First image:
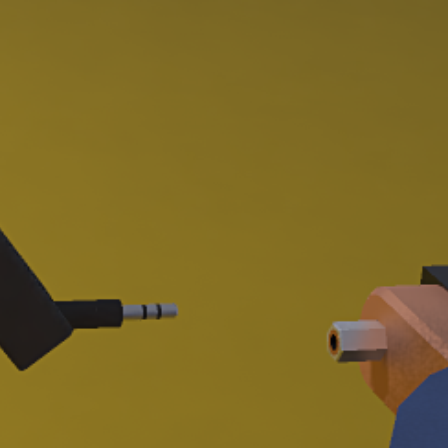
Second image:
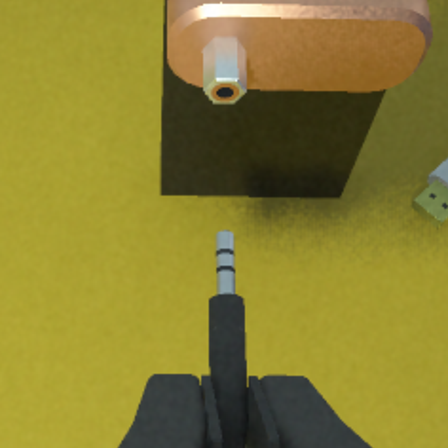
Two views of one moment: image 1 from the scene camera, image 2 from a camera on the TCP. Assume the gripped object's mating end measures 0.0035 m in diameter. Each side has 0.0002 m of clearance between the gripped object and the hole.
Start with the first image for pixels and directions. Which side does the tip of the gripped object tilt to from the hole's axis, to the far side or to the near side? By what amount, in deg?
0°

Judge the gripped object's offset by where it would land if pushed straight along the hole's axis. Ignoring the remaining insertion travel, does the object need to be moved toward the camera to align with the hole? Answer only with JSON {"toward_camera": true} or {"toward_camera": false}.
{"toward_camera": false}

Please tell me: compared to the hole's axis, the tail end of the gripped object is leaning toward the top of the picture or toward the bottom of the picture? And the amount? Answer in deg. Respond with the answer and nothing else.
0°

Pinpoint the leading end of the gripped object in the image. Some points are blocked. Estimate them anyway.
[176, 310]

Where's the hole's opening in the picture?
[333, 342]

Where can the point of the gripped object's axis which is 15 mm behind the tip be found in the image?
[114, 313]

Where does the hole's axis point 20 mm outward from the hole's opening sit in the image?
[255, 345]

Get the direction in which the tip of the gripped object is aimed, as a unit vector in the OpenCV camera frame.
[0.95, -0.01, 0.31]

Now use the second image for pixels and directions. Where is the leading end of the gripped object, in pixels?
[224, 233]

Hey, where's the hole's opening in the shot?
[225, 92]

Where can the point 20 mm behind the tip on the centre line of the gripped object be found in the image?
[227, 331]

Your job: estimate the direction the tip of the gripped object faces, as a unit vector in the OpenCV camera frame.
[0.01, -0.92, 0.40]

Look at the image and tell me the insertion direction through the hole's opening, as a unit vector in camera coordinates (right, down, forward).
[0.01, -0.92, 0.40]

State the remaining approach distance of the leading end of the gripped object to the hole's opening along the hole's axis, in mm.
40.3 mm

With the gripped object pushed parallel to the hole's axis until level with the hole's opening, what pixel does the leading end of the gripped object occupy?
[220, 64]

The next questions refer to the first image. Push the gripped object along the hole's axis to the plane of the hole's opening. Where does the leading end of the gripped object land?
[335, 304]

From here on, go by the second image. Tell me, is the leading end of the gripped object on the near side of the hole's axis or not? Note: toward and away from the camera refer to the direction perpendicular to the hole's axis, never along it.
yes
